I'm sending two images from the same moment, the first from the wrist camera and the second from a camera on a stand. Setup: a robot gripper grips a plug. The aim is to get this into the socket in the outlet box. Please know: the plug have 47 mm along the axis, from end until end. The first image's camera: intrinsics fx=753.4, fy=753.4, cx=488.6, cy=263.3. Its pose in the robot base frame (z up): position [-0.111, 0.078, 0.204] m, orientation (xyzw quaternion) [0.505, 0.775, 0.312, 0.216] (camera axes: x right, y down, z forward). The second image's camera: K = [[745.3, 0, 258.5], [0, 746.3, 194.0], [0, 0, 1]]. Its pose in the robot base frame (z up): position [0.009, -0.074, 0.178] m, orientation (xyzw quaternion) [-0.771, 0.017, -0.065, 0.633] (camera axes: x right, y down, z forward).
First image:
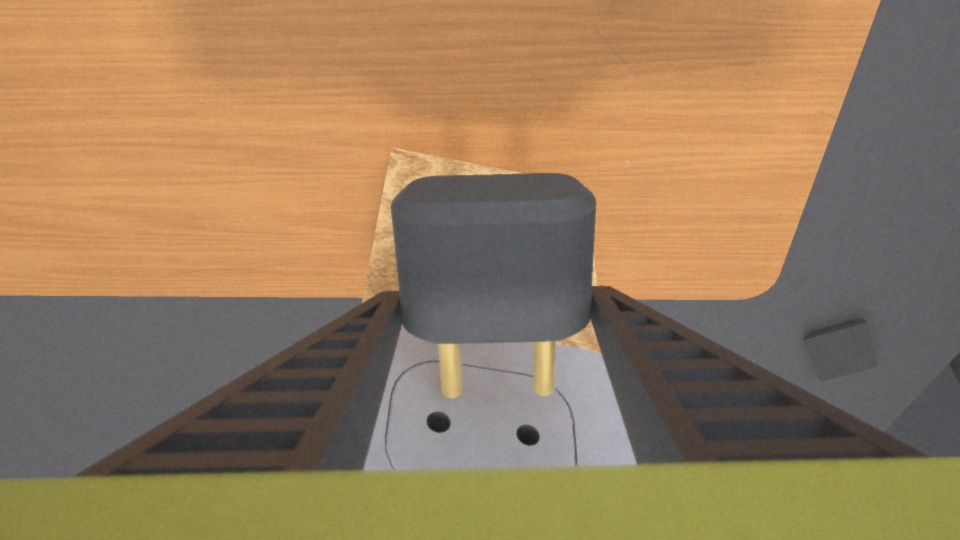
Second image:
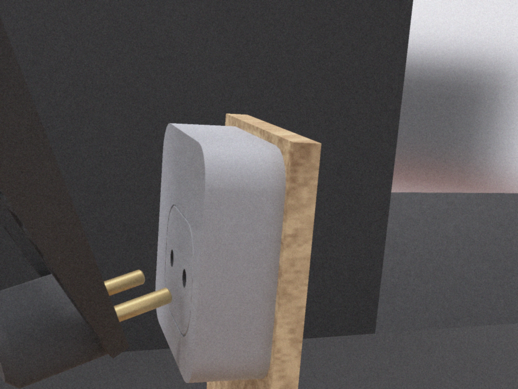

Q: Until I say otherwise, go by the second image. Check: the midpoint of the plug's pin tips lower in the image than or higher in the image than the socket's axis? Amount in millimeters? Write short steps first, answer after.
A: Leading end at (155, 285), socket at (177, 267)
Gap along the axis ≈ 5.8 mm
Pushed straight in, it lands at (175, 284)
Its miss has a component of 16.9 px toward the bottom of the picture
Scale that way ≈ 3.57 px/mm
Offset = 16.9 / 3.57 = 4.7 mm
Final answer: lower, 4.7 mm
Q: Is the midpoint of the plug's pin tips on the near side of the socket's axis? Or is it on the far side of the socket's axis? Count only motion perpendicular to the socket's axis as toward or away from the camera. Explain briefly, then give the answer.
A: The second image: leading end at (155, 285), socket at (177, 267)
The first image: leading end at (498, 391), socket at (483, 428)
Let g be the gap along the axis, d the offset away from the second image's camera, and s the offset downward in the second image
s ≈ 4.7 mm
In the second image it looks 6.3 mm out along the axis: 0.98 g + 0.19 d = 6.3
In the first image it looks -0.1 mm across the axis (right is positive): 0.81 d - 0.58 s = -0.1
Solving: g = 5.8 mm, d = 3.2 mm
Final answer: far side
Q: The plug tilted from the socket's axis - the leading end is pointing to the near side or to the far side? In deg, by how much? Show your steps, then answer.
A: If it were straight, the plug would be seen about 81° from end-on
It's seen about 72° from end-on
Its rear end leans 81 - 72 = 9° to the near side, so its leading end points to the far side
Final answer: far side, 9°
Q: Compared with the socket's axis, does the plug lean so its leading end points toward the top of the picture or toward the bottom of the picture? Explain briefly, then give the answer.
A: Leading end at (155, 285)
30 mm back along its center line: (51, 322)
If it were straight, that would be at (44, 286)
The difference has a component of 34.9 px toward the bottom of the picture
At about 3.79 px/mm, that's 34.9 / 3.79 = 9.2 mm
Its rear end leans asin(9.2 / 30) = 18° that way, so its leading end points toward the top of the picture
Final answer: up
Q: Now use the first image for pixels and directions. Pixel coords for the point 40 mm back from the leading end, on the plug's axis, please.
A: (493, 220)
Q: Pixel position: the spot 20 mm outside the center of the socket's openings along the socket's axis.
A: (507, 371)
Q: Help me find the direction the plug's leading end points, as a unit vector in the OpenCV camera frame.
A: [0.03, 0.86, 0.51]
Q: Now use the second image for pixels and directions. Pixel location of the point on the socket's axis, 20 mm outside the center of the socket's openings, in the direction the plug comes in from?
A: (105, 268)
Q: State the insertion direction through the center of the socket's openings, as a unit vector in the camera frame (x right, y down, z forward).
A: [0.96, 0.02, 0.29]
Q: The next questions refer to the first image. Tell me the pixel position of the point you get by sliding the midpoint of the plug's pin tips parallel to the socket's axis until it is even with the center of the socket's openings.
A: (491, 407)
